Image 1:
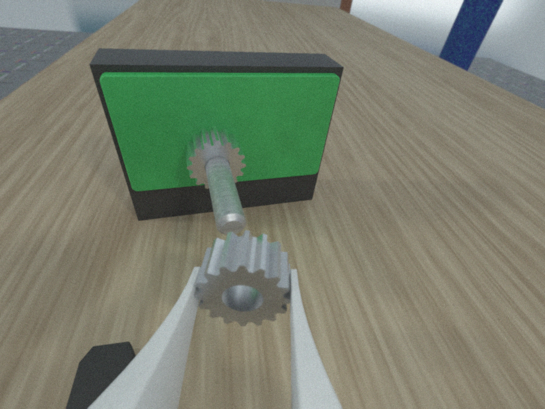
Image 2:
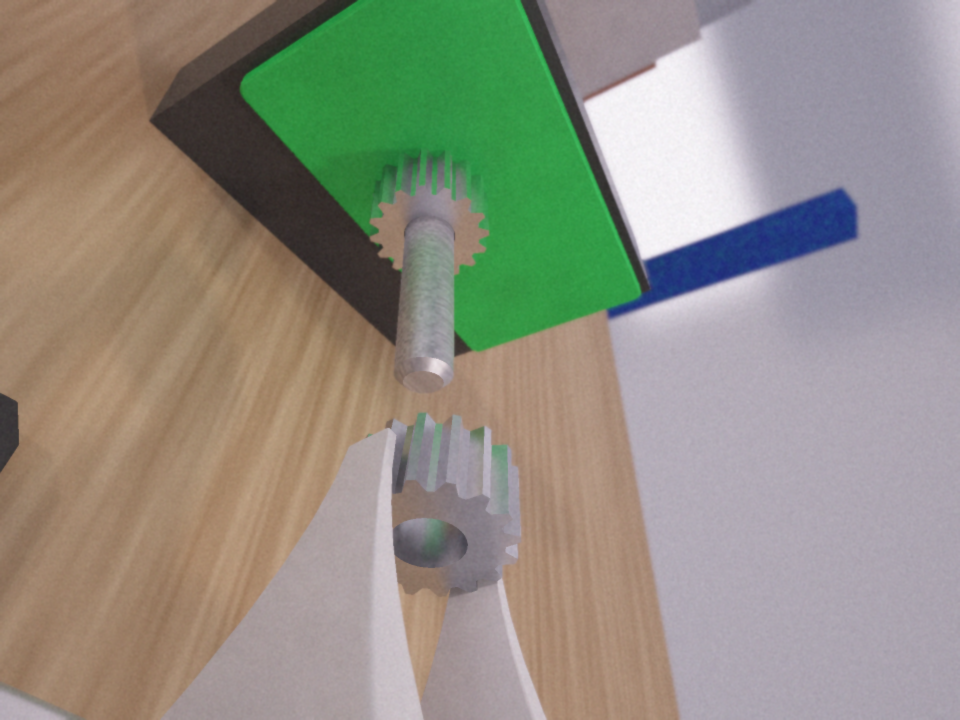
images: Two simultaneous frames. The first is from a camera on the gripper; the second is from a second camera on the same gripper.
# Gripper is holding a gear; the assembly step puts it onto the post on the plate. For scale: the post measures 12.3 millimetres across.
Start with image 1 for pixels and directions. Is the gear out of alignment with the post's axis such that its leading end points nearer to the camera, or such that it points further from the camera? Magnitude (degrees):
further, 9 degrees
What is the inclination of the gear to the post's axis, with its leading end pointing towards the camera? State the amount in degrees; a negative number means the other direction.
-9
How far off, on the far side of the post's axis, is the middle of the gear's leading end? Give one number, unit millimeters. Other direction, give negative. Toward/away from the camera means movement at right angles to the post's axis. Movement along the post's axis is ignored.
-2
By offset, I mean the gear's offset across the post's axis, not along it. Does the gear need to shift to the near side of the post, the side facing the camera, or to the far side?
far
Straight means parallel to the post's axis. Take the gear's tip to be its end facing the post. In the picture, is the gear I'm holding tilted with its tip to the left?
No
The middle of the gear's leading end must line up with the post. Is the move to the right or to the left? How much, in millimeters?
left, 2 mm
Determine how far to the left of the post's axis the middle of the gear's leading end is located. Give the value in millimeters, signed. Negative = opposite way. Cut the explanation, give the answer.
-2
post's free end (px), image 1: [232, 228]
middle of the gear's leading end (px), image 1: [247, 262]
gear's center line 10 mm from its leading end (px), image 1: [244, 285]
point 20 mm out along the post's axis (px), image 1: [242, 268]
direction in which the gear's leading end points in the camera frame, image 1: [0.03, -0.58, 0.82]
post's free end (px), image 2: [423, 382]
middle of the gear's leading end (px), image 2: [436, 474]
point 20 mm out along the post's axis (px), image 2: [419, 473]
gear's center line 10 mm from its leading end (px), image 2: [431, 518]
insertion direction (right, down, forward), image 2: [-0.03, -0.81, 0.59]
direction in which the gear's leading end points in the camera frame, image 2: [0.03, -0.58, 0.82]
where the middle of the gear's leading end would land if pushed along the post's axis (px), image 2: [438, 383]
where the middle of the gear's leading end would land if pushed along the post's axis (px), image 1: [236, 223]
